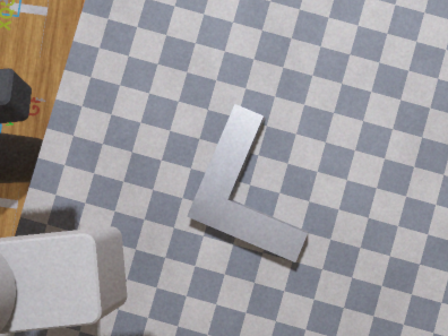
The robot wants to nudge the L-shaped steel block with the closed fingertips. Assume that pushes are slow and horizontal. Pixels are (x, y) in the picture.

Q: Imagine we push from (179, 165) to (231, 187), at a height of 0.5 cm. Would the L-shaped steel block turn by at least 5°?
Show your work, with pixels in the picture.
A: In the picture, it goes mostly right.
The center of mass is at (241, 192).
The push's line passes through the center of mass.
Pushing right, through the center of mass, slides it with almost no turn.
Answer: No
